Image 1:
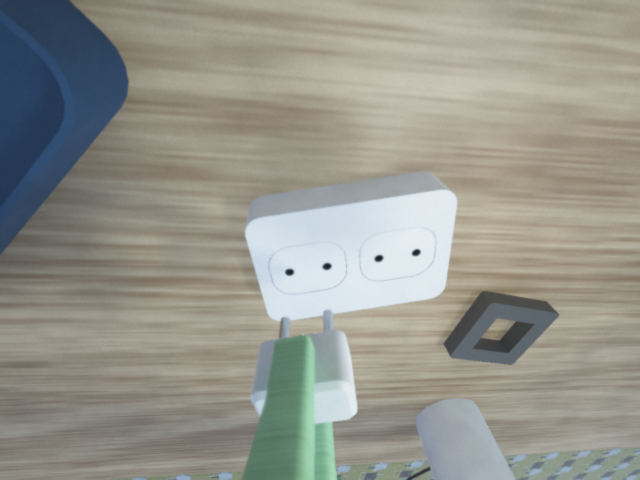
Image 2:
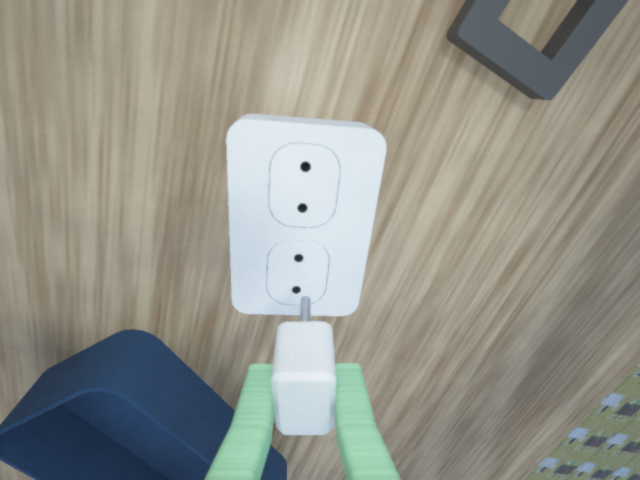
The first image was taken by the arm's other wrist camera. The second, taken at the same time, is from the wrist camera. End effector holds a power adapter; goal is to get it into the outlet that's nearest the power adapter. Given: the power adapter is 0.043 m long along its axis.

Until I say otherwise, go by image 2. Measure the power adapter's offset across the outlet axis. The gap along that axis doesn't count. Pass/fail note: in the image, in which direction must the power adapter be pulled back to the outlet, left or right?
Left
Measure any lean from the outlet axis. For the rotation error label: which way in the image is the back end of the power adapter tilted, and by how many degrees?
Left, 4°
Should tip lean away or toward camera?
away
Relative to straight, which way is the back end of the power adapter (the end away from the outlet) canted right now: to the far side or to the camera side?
Far side
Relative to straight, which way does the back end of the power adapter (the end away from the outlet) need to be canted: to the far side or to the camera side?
Camera side
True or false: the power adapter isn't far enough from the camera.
False
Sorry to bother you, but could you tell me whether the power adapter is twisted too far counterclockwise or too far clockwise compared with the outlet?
Counterclockwise
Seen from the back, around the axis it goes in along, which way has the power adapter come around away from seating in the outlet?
Counterclockwise
